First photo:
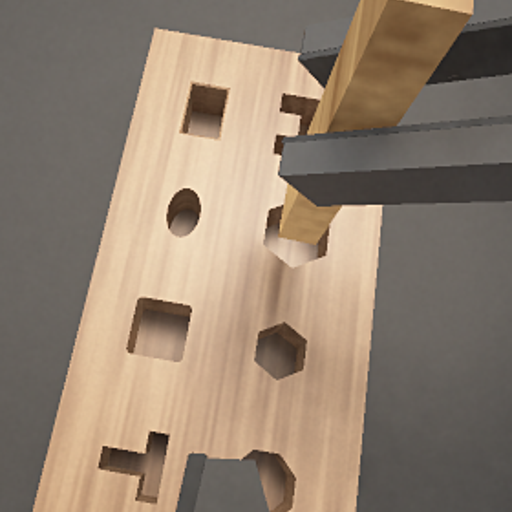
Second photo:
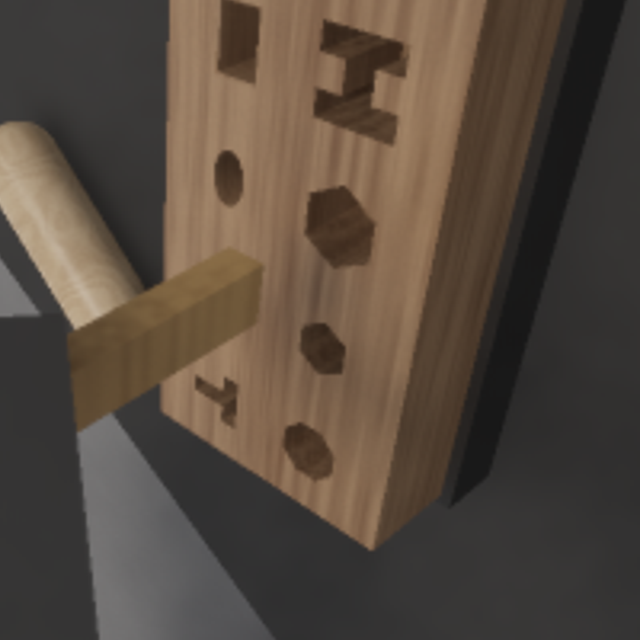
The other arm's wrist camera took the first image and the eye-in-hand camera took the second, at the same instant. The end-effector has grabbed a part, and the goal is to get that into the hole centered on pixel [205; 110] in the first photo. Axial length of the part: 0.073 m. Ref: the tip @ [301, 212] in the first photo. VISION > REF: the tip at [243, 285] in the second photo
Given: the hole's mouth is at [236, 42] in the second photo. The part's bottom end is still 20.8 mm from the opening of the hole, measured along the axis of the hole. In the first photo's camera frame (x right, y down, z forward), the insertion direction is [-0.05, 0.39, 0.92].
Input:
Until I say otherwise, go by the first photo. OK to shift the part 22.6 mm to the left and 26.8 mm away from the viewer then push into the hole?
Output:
Yes. It's already straight, so go ahead.
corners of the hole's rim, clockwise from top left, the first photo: [191, 83], [228, 89], [218, 138], [181, 131]
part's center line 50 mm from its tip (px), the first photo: [369, 81]
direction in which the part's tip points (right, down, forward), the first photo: [-0.07, 0.39, 0.92]
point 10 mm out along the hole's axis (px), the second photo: [193, 58]
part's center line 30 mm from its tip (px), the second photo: [100, 367]
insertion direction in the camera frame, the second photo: [0.75, -0.42, 0.51]
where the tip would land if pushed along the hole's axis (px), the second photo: [329, 238]
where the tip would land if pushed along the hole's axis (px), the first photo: [287, 242]

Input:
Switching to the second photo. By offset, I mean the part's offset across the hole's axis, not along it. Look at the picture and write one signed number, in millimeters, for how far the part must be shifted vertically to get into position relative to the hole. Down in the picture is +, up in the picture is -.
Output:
-34.9 mm

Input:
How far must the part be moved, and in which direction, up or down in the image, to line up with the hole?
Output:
34.9 mm up
